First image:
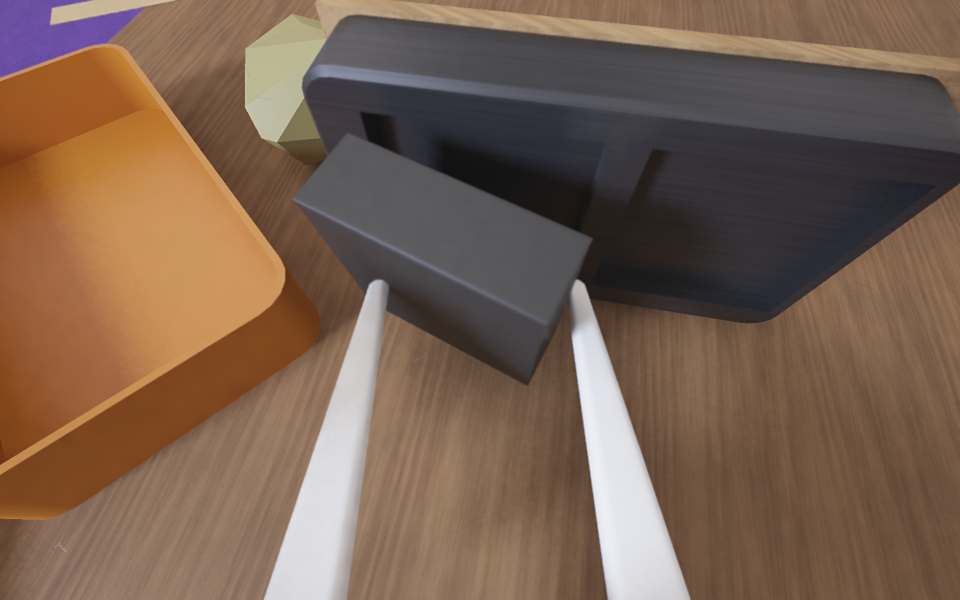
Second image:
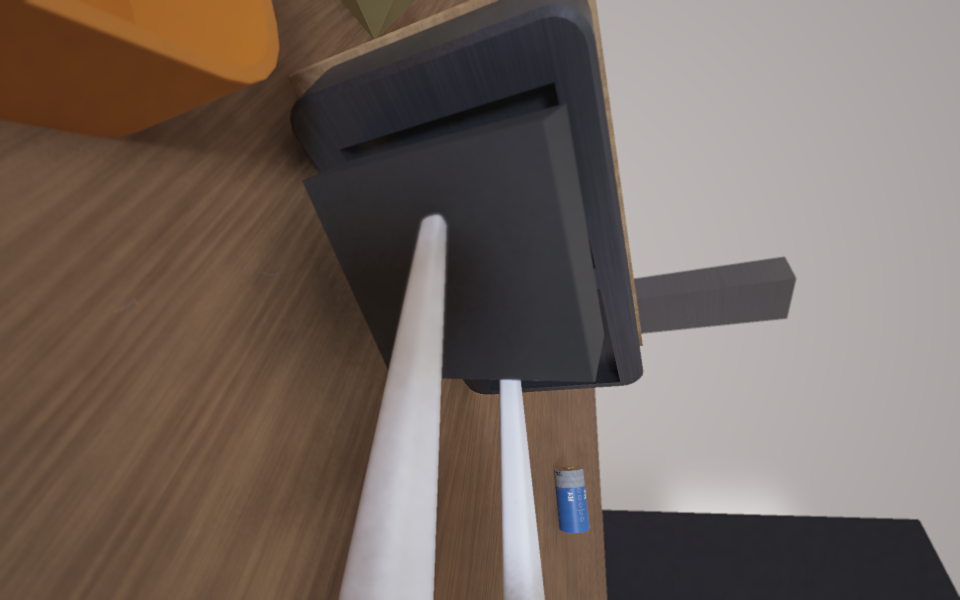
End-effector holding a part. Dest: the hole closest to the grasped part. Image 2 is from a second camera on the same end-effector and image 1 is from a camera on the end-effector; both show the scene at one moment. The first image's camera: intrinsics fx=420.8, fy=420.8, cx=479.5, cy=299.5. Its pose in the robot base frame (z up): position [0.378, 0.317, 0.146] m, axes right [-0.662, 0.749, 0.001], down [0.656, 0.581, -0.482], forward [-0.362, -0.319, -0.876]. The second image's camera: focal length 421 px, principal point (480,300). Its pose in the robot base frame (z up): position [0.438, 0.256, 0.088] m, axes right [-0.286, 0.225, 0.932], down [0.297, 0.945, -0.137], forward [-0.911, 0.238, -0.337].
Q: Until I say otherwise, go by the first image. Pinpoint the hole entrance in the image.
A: (481,211)

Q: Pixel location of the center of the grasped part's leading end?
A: (470,249)

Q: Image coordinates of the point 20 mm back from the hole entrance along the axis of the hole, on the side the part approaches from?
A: (467,266)

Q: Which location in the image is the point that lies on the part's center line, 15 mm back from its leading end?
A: (443,293)

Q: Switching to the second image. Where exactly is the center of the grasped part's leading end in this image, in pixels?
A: (478,247)

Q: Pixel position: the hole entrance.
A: (477,213)

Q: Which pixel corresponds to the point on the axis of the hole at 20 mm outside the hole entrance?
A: (467,258)

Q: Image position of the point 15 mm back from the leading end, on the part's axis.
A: (457,271)

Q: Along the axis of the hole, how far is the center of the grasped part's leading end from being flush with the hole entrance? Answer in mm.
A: 16 mm

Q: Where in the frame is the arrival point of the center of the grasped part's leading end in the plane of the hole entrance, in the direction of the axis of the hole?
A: (485,212)

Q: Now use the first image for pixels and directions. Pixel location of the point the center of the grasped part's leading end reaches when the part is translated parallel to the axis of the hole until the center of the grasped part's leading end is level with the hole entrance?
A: (481,206)

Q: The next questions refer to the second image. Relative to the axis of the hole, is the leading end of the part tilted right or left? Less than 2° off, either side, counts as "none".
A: right

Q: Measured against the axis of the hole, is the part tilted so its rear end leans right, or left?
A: left

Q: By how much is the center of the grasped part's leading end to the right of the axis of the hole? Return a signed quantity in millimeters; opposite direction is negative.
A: 2

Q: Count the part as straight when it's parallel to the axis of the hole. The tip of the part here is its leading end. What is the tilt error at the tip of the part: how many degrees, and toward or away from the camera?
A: 13° away from the camera

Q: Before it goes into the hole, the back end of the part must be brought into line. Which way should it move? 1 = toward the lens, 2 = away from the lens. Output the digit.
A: 2

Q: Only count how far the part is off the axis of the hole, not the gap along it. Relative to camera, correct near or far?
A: Far

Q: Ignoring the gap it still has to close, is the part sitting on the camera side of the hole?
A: Yes
